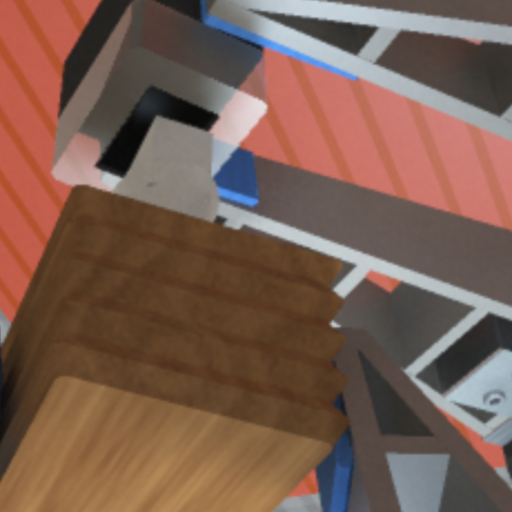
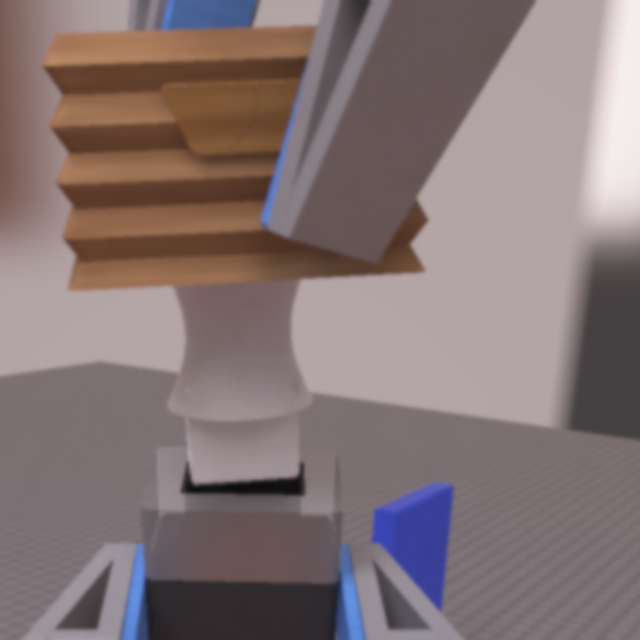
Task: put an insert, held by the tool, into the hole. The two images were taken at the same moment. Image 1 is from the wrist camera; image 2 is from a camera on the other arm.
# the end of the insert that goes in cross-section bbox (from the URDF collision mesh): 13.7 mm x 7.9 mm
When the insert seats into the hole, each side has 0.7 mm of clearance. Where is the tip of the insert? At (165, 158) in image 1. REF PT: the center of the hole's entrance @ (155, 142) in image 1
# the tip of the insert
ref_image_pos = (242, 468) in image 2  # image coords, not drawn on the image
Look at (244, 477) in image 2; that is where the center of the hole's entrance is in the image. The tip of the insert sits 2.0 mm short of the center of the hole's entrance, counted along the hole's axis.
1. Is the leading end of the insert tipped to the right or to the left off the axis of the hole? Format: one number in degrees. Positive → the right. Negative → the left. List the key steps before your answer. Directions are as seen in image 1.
Leading end at (165, 158)
50 mm back along its center line: (141, 486)
If it were straight, that would be at (156, 482)
The difference has a component of 15.7 px to the left
At about 9.34 px/mm, that's 15.7 / 9.34 = 1.7 mm
Its tail end leans asin(1.7 / 50) = 2° that way, so its leading end points to the right
Final answer: +2
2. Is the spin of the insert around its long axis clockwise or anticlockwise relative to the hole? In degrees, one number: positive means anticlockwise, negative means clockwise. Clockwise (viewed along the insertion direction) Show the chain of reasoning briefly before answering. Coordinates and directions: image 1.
Across its leading end, its midline runs from (139, 150) to (192, 166)
Matched to the hole, that would run from (140, 147) to (190, 168)
So it's rolled about 8° anticlockwise
Final answer: +8
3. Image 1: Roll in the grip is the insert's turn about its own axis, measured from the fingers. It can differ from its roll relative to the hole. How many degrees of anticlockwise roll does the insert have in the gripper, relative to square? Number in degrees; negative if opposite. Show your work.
Across its leading end, its midline runs from (139, 150) to (192, 166)
Square in the fingers, that would run from (137, 156) to (194, 159)
So it's rolled about 20° clockwise
Final answer: -20
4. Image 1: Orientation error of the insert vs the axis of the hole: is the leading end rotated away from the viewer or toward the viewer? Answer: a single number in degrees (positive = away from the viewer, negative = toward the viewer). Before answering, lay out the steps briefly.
If it were straight, the insert would be seen about 43° from end-on
It's seen about 44° from end-on
Its tail end leans 44 - 43 = 1° away from the viewer, so its leading end points toward the viewer
Final answer: -1
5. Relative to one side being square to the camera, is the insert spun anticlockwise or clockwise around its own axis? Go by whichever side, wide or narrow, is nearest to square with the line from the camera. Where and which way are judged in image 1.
Clockwise
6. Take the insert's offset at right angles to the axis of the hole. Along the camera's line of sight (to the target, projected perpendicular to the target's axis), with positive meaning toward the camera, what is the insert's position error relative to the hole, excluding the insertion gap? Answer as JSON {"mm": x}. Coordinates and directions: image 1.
{"mm": -0.9}
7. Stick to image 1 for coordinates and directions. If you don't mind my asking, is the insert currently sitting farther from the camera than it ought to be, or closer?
farther
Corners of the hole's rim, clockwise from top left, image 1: (151, 89), (215, 117), (159, 190), (98, 165)
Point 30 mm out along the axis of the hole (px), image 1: (149, 316)
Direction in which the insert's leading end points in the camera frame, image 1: [0.08, -0.80, 0.59]
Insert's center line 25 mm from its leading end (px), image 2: (236, 275)
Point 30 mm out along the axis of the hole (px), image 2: (244, 247)
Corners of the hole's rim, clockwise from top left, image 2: (190, 462), (300, 464), (301, 494), (184, 491)
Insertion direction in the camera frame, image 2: [0.00, 0.87, 0.50]
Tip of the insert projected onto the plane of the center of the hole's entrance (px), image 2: (242, 482)
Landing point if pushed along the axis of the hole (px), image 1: (166, 147)
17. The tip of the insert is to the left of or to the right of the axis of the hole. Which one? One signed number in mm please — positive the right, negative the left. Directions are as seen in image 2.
-0.2
